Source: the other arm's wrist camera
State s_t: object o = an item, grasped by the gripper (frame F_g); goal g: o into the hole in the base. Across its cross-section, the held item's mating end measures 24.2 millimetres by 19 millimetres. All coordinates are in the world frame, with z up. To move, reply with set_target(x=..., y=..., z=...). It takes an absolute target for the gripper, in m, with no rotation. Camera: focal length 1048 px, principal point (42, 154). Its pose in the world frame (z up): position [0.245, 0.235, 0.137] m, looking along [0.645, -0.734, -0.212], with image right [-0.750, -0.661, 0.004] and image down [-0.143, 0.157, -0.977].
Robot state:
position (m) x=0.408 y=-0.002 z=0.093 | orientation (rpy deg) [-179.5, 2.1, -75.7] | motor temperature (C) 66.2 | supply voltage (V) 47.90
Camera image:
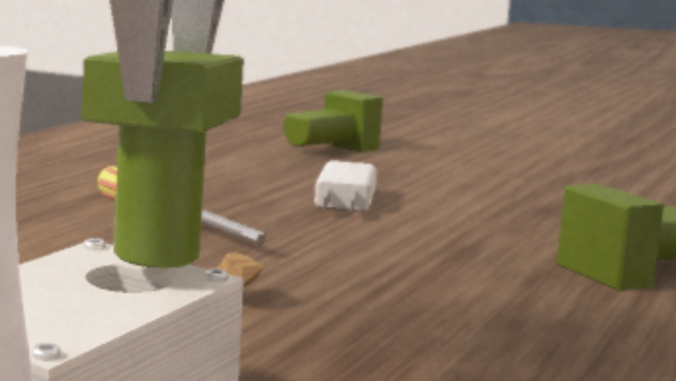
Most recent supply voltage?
47.90 V

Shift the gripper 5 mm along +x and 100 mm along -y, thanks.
set_target(x=0.413, y=-0.102, z=0.093)
